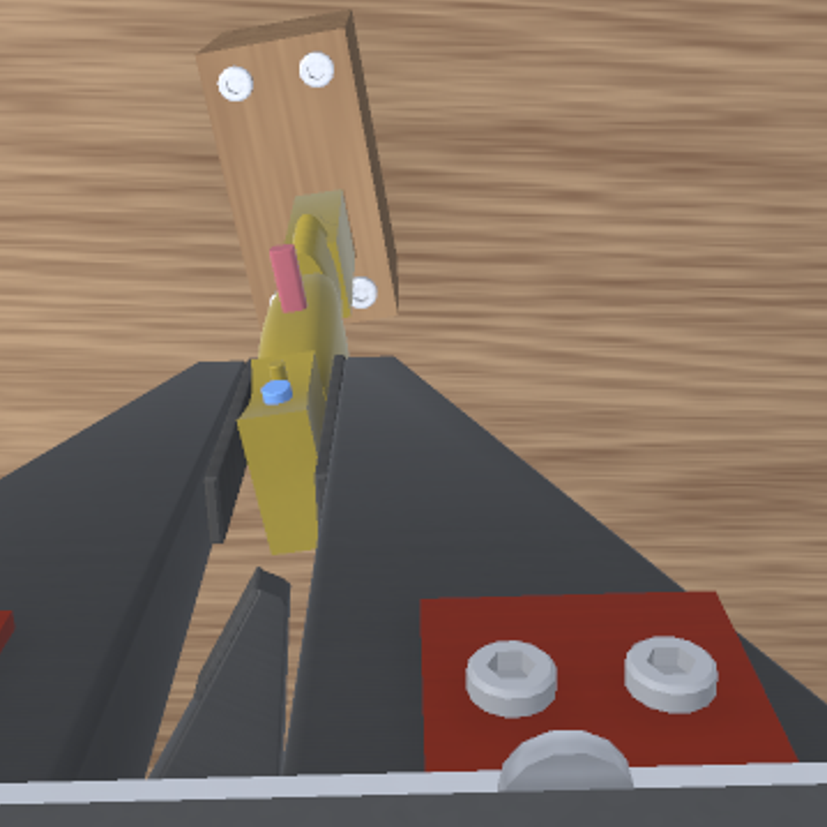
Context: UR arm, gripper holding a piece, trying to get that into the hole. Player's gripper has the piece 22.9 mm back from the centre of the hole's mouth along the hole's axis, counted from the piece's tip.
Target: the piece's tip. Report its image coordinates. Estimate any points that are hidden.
[325, 225]
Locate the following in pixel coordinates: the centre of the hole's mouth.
[326, 228]
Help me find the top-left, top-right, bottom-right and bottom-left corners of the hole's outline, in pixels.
[294, 198], [343, 189], [357, 257], [308, 265]
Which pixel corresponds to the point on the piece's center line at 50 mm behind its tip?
[301, 396]
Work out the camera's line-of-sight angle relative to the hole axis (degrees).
17 deg
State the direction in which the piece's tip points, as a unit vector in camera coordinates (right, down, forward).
[-0.01, -0.42, 0.91]
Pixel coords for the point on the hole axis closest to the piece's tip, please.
[316, 273]
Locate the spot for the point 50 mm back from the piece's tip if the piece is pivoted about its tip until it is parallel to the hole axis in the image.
[296, 366]
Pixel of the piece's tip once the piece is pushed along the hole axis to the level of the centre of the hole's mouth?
[334, 185]
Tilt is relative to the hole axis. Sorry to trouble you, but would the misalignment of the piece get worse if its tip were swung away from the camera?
No
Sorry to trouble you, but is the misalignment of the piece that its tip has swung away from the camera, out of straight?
No
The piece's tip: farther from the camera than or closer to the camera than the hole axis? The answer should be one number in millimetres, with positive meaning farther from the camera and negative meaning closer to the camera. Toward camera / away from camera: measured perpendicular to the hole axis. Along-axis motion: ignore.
-7
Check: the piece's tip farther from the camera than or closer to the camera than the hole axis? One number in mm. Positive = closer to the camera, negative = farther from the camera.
7
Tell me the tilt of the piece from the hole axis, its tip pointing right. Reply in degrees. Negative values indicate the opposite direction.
-1
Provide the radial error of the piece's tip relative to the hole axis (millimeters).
7 mm
